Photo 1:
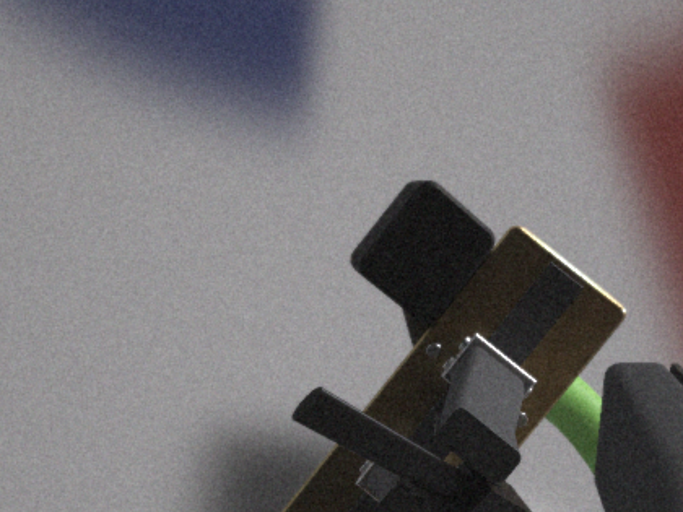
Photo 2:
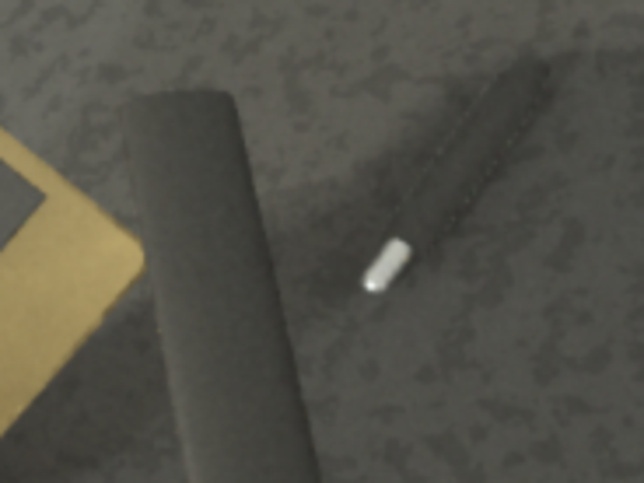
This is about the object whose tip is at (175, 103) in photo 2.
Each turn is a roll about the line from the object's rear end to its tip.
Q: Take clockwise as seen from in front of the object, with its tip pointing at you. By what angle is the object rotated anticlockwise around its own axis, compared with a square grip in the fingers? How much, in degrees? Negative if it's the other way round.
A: -7
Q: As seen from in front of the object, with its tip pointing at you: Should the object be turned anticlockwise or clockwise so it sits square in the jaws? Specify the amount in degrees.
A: Anticlockwise, 7°
